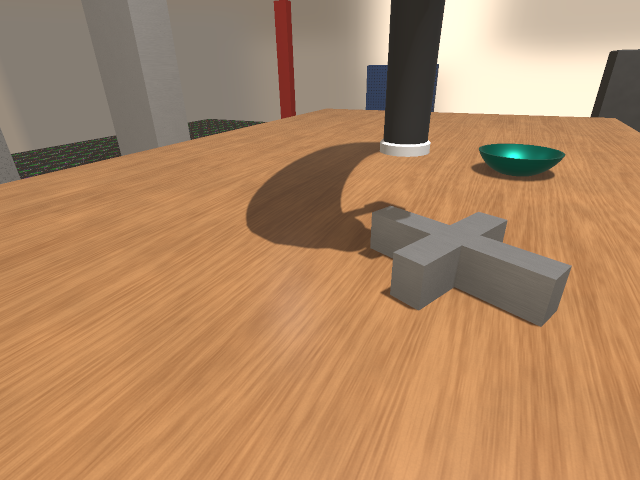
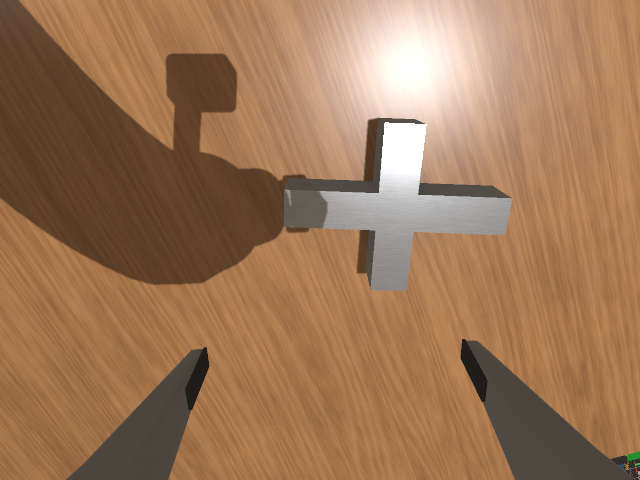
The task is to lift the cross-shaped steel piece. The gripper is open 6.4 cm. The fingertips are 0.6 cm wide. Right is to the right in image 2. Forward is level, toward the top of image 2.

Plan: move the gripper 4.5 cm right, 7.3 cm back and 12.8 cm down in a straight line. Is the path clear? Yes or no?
Yes
